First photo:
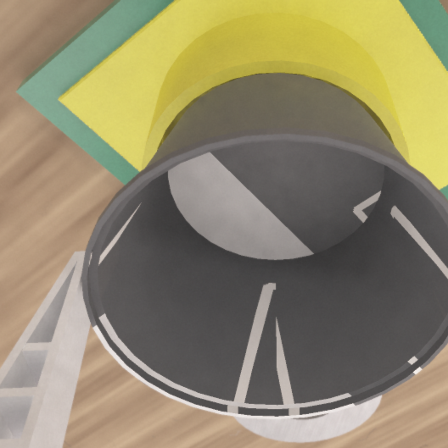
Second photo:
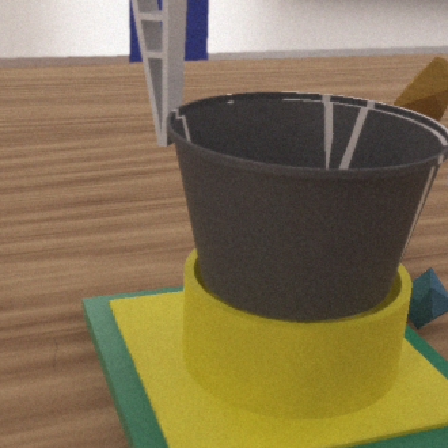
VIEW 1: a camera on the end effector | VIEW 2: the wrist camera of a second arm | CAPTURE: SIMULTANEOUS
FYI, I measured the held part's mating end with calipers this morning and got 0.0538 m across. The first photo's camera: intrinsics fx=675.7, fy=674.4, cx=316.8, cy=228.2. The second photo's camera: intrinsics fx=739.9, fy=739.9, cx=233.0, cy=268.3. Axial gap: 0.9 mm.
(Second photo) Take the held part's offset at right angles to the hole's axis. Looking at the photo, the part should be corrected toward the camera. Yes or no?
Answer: No
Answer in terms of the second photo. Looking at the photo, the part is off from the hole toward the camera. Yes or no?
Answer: Yes
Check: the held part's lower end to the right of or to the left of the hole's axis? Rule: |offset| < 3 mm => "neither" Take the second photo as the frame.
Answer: neither
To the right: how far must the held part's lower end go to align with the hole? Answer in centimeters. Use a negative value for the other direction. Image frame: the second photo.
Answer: 0.05
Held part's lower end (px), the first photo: (277, 176)
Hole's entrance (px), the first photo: (278, 185)
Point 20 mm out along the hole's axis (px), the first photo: (279, 236)
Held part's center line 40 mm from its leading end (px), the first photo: (280, 289)
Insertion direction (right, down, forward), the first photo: [-0.06, -0.62, 0.78]
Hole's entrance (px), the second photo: (297, 270)
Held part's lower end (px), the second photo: (295, 272)
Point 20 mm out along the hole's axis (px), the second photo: (302, 206)
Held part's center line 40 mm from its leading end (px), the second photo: (307, 136)
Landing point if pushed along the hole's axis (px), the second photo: (294, 275)
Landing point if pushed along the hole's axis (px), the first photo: (277, 174)
